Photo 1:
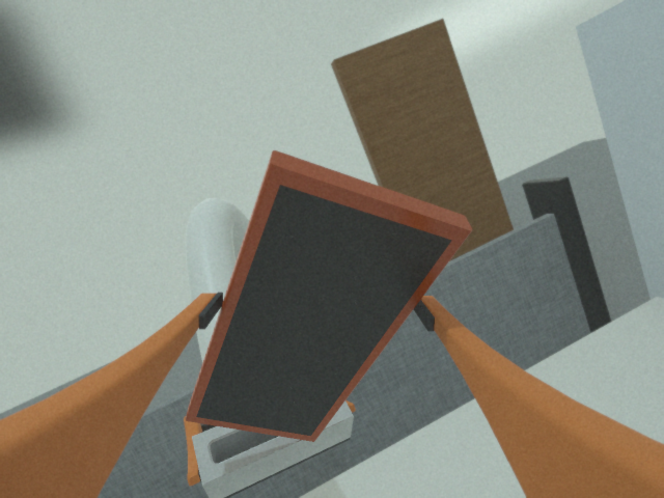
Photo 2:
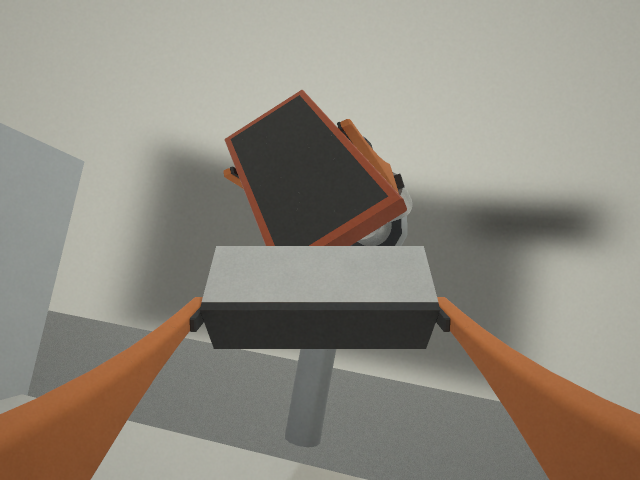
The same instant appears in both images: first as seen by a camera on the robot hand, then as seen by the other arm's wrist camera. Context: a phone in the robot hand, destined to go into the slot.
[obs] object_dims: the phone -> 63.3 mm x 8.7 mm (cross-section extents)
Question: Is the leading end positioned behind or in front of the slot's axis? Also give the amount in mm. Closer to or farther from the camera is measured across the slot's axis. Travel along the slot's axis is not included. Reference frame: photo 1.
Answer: In front, 2.7 mm
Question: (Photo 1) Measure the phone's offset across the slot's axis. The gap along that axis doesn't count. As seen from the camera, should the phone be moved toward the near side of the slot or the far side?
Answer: far
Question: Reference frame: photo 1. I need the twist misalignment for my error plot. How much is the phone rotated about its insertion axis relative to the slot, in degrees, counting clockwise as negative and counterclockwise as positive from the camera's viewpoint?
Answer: -25°
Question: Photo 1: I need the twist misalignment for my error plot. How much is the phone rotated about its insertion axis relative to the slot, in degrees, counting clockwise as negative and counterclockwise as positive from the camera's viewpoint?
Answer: -25°
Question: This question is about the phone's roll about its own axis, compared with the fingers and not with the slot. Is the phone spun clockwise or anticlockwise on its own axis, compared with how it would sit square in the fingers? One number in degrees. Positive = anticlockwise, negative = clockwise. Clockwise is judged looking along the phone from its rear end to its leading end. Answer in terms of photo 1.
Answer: 1
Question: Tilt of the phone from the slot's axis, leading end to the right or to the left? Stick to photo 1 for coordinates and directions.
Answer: Left
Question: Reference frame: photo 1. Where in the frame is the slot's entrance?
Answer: (274, 425)
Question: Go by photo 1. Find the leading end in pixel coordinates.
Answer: (253, 423)
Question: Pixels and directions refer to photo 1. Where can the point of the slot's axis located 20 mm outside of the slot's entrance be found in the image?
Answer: (272, 407)
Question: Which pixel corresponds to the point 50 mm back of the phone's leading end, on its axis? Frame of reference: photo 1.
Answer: (285, 363)
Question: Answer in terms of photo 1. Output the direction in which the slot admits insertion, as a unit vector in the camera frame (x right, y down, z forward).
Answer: [-0.03, 0.73, 0.68]
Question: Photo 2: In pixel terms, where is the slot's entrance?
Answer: (320, 266)
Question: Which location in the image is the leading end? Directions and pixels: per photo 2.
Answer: (342, 242)
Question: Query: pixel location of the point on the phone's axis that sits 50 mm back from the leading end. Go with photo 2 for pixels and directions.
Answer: (306, 184)
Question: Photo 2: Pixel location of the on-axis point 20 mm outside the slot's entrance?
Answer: (320, 232)
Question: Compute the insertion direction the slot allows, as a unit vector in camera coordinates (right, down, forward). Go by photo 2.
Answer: [0.00, 0.70, -0.71]
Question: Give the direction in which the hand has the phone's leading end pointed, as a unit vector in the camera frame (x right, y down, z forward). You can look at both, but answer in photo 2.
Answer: [0.34, 0.61, -0.72]
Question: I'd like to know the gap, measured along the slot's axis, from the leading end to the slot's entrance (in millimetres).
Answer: 14.9 mm
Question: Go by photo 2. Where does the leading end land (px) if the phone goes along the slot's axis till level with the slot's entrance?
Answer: (344, 268)
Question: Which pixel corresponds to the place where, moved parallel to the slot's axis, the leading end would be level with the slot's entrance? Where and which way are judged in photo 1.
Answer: (256, 436)
